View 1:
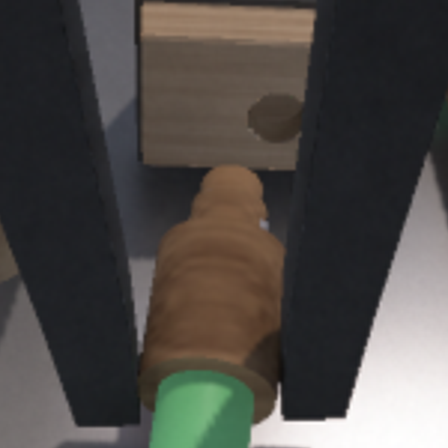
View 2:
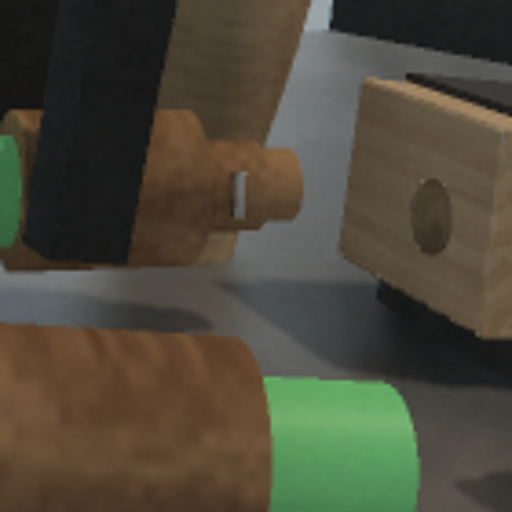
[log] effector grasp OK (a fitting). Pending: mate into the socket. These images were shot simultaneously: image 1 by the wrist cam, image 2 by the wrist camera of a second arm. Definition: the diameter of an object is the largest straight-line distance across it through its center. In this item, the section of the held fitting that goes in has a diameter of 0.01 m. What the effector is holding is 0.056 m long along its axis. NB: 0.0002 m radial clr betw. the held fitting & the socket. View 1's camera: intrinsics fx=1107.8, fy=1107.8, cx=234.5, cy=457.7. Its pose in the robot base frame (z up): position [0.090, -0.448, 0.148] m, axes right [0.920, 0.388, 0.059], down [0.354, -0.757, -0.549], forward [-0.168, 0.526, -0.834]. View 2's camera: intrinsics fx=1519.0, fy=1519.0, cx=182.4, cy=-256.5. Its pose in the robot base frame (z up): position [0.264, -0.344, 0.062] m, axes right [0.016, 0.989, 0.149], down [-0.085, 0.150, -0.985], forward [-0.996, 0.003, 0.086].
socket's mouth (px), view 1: (277, 119)
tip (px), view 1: (232, 185)
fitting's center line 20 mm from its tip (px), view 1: (220, 283)
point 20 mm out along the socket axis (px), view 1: (281, 200)
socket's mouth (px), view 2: (430, 217)
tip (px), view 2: (290, 184)
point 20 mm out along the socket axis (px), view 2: (308, 210)
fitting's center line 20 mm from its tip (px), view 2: (156, 187)
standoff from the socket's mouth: 18.7 mm
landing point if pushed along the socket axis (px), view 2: (401, 191)
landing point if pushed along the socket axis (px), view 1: (231, 109)
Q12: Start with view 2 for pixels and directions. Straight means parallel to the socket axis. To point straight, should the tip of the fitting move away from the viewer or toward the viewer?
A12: away
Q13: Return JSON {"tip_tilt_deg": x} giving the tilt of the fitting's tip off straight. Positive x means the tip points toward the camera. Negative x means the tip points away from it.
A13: {"tip_tilt_deg": 6.9}
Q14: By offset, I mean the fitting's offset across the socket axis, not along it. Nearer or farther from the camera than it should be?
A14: farther
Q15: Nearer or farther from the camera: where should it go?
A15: nearer
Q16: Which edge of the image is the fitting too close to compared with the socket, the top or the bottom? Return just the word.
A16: top
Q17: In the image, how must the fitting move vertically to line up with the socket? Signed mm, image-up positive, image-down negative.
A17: -3.3 mm
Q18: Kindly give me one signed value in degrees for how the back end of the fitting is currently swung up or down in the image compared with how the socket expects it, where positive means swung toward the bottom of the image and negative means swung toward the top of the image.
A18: +4.2°
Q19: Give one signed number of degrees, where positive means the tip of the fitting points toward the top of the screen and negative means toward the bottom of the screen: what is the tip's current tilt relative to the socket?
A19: 4.2
